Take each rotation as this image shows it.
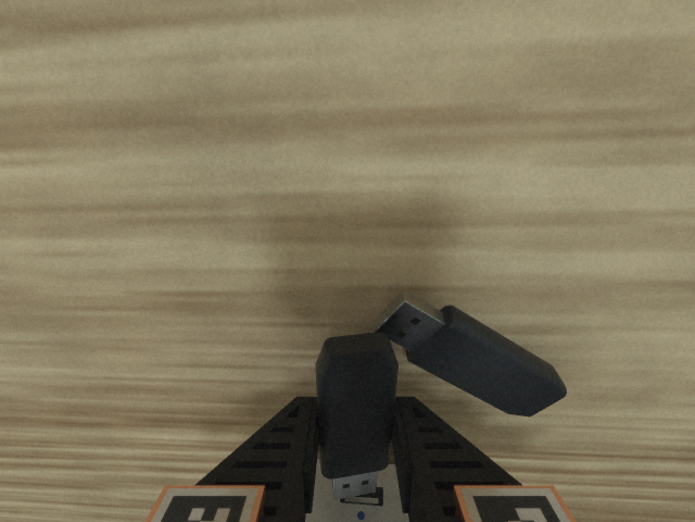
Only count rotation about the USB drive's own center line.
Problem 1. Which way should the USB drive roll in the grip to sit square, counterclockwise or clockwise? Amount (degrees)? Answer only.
10.2° clockwise
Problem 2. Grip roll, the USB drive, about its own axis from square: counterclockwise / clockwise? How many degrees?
10.2° counterclockwise
